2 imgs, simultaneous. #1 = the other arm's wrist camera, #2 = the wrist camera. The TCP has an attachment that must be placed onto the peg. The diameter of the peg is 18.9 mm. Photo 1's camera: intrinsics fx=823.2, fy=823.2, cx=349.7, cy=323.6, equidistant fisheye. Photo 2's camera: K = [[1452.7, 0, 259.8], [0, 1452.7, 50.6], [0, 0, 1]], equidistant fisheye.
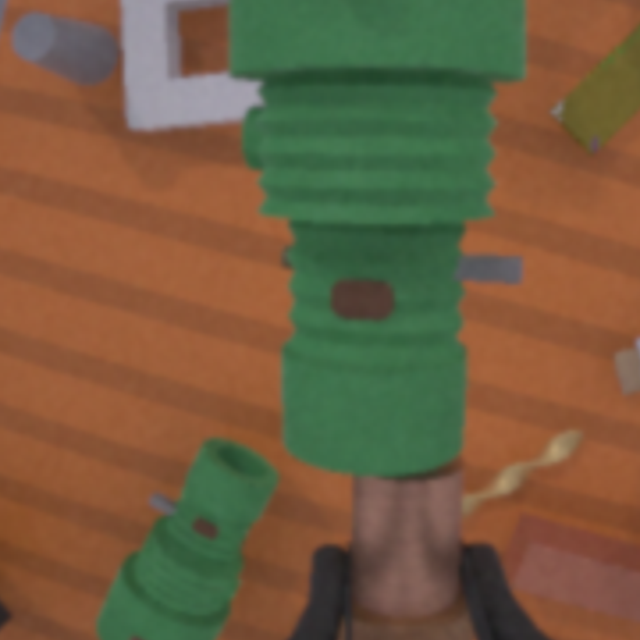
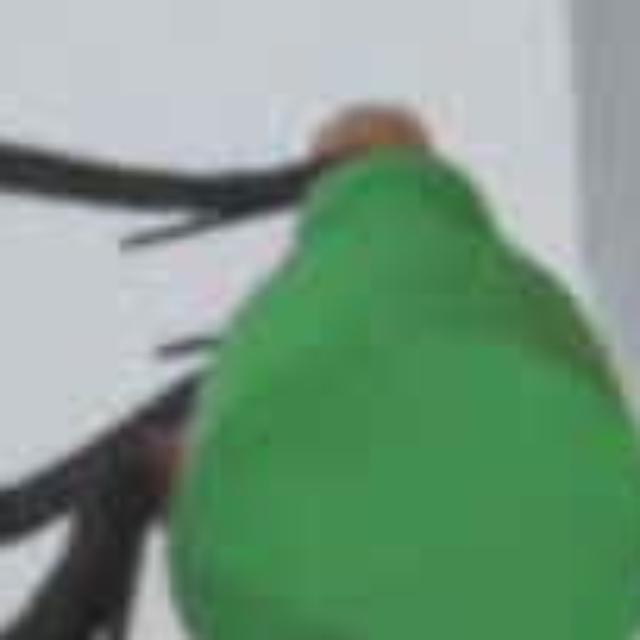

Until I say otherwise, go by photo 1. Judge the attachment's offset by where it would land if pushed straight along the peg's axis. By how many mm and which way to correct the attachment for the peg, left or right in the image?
5.8 mm right

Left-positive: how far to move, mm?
-5.8 mm

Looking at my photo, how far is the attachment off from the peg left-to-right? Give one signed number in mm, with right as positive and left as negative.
-5.8 mm

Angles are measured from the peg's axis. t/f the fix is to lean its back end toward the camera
false
